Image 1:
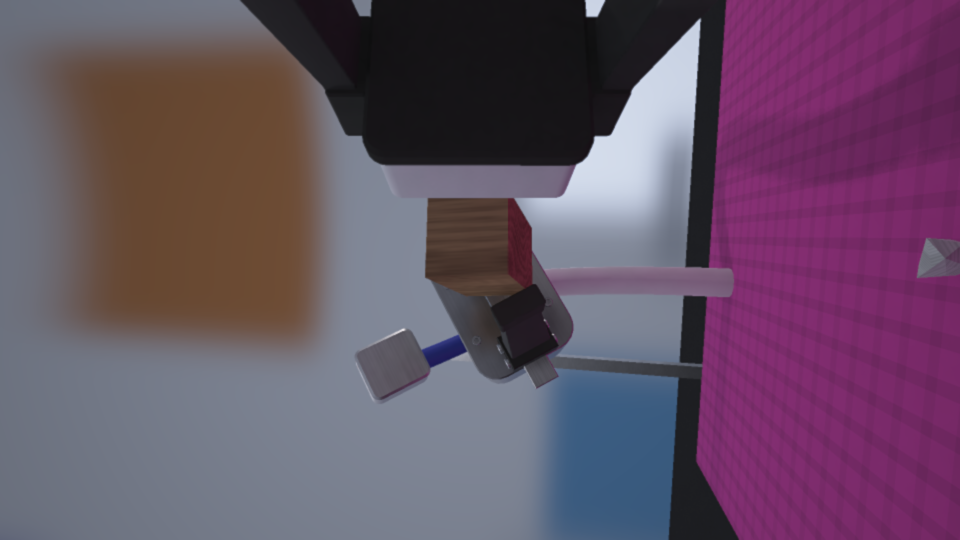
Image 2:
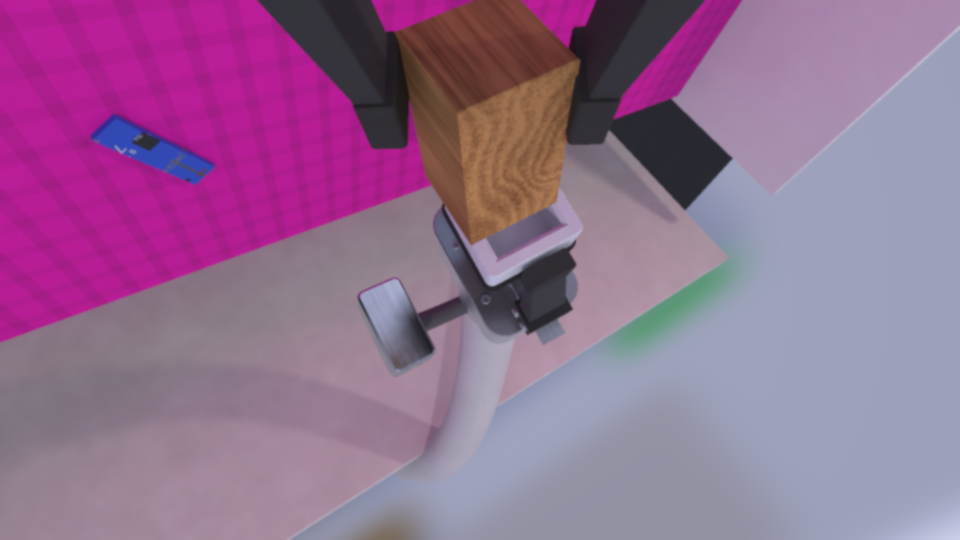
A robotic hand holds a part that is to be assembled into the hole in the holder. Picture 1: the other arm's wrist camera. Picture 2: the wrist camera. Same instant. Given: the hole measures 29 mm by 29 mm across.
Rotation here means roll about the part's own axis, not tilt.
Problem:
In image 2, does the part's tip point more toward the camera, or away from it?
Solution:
away
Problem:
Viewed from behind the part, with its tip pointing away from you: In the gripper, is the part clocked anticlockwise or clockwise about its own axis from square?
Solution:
anticlockwise
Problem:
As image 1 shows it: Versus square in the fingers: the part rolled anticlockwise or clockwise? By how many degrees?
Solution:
29 degrees clockwise
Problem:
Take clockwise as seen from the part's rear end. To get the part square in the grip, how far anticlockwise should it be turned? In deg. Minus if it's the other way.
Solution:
-29
